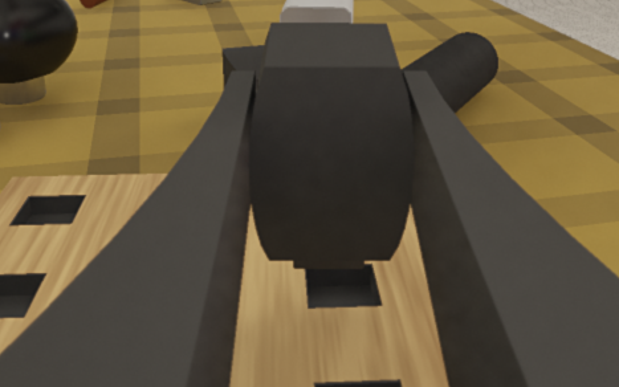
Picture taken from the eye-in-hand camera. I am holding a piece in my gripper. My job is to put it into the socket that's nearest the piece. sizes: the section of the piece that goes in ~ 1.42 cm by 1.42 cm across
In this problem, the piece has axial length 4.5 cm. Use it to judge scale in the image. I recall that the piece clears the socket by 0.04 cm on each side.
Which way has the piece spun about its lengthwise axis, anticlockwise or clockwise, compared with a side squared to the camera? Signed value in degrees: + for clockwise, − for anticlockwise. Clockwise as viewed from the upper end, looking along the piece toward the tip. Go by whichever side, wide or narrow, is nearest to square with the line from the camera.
-2
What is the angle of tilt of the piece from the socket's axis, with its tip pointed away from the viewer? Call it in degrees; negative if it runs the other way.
+4
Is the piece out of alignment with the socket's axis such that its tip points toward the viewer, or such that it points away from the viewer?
away
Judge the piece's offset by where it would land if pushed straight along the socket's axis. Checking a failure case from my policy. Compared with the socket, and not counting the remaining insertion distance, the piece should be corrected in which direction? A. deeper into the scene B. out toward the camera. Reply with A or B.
A
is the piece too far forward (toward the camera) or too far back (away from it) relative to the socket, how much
too far forward, 4.8 mm
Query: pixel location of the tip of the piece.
(327, 248)
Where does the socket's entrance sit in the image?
(341, 284)
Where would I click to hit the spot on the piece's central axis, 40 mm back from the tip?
(330, 70)
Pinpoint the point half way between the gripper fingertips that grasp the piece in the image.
(328, 108)
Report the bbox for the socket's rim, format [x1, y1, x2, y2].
[305, 264, 380, 307]
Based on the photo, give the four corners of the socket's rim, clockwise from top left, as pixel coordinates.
(305, 266), (371, 264), (380, 305), (309, 307)
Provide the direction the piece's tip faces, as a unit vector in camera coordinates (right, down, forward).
[0.00, 0.92, 0.39]
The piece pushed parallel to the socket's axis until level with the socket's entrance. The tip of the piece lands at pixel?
(327, 297)
